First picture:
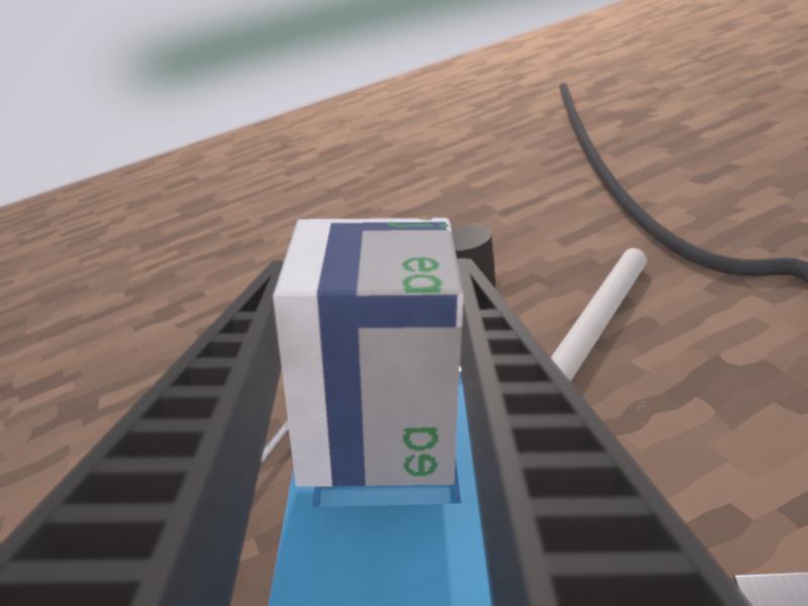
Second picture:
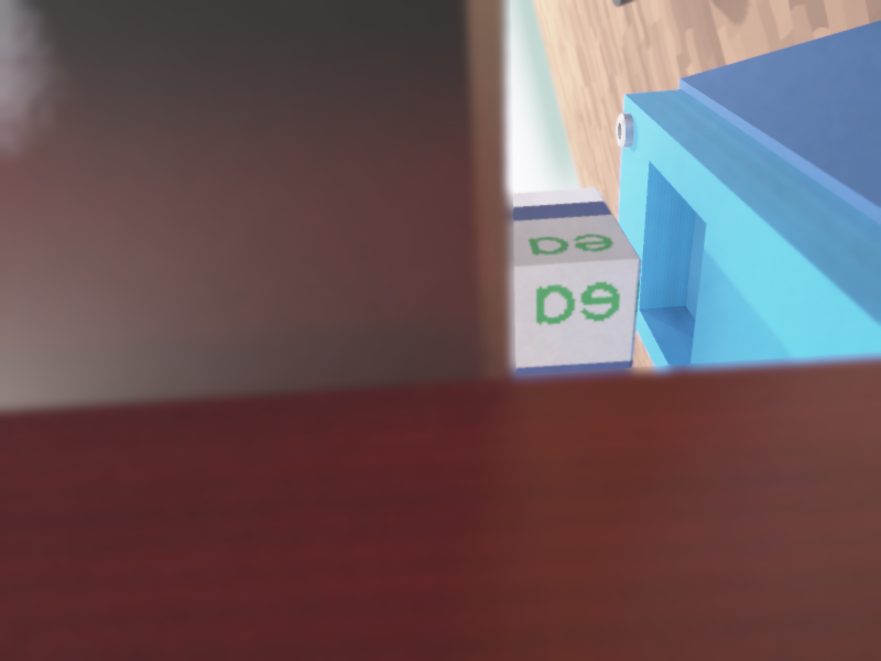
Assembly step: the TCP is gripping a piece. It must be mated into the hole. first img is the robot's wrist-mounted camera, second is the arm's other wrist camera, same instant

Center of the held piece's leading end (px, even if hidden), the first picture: (376, 434)
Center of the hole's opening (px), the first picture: (387, 452)
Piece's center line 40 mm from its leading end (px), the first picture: (371, 255)
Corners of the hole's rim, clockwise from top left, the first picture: (325, 410), (450, 407), (461, 503), (311, 507)
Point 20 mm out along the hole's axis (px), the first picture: (384, 378)
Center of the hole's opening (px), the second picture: (666, 273)
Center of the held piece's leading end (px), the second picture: (612, 303)
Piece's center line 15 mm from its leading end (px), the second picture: (519, 309)
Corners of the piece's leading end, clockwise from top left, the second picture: (598, 191), (641, 260), (627, 424), (592, 333)
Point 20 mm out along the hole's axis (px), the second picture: (546, 283)
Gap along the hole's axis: 10 mm
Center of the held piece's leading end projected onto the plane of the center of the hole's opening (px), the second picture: (675, 298)
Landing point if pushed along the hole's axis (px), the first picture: (378, 471)
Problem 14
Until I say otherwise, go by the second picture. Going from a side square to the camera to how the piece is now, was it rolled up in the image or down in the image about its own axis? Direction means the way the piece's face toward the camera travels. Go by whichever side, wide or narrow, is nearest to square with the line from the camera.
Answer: Down
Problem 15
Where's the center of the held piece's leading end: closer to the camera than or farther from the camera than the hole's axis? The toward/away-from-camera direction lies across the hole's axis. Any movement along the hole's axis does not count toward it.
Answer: Closer
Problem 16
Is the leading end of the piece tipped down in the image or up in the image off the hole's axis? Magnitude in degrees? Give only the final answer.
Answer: Down, 1°
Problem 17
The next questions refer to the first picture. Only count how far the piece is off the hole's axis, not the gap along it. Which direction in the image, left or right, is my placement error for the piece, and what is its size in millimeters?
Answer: Left, 2 mm
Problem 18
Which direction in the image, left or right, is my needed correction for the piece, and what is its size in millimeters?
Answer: Right, 2 mm
